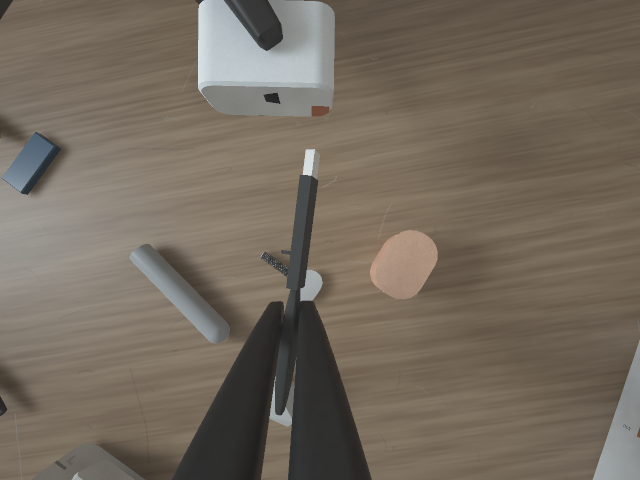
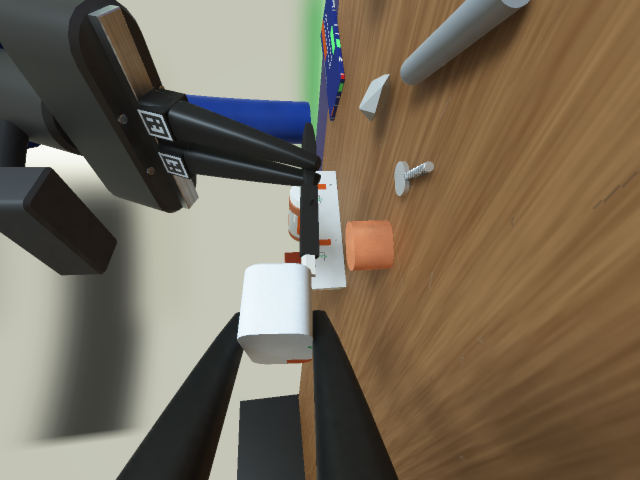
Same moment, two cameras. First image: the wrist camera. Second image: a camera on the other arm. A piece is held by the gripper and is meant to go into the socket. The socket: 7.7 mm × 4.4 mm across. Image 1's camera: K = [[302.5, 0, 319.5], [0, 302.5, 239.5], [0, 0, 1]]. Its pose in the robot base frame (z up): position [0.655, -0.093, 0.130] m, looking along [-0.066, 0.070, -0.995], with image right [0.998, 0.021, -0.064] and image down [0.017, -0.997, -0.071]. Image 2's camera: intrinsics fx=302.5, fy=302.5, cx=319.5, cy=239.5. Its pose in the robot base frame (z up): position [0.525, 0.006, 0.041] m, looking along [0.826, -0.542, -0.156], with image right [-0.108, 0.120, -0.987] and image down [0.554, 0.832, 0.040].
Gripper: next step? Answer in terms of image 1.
Swing the piece's rear end 6° right, pivoting on its tip. Turn it 17° clockwise, as seen from its rear end. Shift the piece 13.6 mm left and 13.1 mm to the near side. Then push it straight in.
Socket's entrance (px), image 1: (271, 98)
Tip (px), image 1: (312, 151)
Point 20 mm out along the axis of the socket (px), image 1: (271, 163)
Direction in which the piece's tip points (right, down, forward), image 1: [0.13, -0.99, -0.02]
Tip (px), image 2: (309, 275)
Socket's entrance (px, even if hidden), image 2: (273, 289)
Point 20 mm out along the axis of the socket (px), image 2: (275, 245)
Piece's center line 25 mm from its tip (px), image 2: (309, 226)
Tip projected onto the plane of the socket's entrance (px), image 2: (309, 301)
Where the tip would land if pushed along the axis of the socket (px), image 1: (313, 117)
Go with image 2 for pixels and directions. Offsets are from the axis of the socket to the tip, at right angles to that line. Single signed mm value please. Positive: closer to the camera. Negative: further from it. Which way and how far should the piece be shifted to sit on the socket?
11.8
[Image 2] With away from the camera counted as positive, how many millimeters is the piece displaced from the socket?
11.8 mm
